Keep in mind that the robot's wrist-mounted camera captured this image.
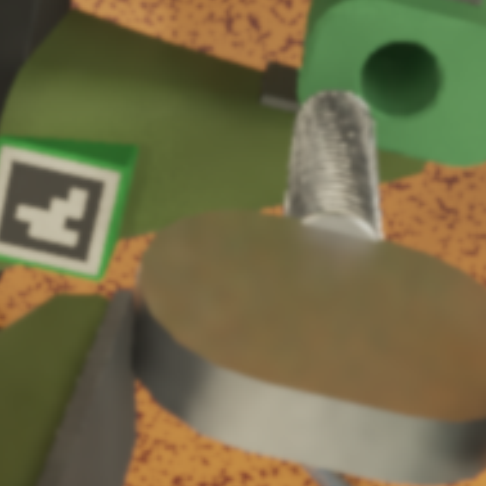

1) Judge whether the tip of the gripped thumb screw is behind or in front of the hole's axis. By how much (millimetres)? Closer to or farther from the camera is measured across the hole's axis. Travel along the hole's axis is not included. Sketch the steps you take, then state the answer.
Tip at x=334, y=124, hole at x=400, y=81
Gap along the axis ≈ 2.7 mm
Pushed straight in, it lands at x=334, y=115
Its miss has a component of 30.8 px away from the viewer
Scale that way ≈ 7.3 px/mm
Offset = 30.8 / 7.3 = 4.2 mm
=> 4.2 mm behind
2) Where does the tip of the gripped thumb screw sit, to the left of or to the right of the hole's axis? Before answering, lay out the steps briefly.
Tip at x=334, y=124, hole at x=400, y=81
Gap along the axis ≈ 2.7 mm
Pushed straight in, it lands at x=334, y=115
Its miss has a component of 67.9 px to the left
Scale that way ≈ 7.84 px/mm
Offset = 67.9 / 7.84 = 8.7 mm
=> left
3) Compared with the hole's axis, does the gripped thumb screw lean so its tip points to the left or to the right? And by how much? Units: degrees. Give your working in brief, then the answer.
Tip at x=334, y=124
50 mm back along its center line: x=328, y=402
If it were straight, that would be at x=328, y=411
The difference has a component of 0.5 px to the right
At about 13.44 px/mm, that's 0.5 / 13.44 = 0.0 mm
Its back end leans asin(0.0 / 50) = 0° that way
=> 0°
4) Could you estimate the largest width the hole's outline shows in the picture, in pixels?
82
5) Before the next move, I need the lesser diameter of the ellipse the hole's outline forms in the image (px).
76
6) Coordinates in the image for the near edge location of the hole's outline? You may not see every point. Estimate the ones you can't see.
x=398, y=42
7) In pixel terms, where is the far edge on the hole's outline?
x=402, y=118
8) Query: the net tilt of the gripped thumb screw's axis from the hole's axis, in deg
1
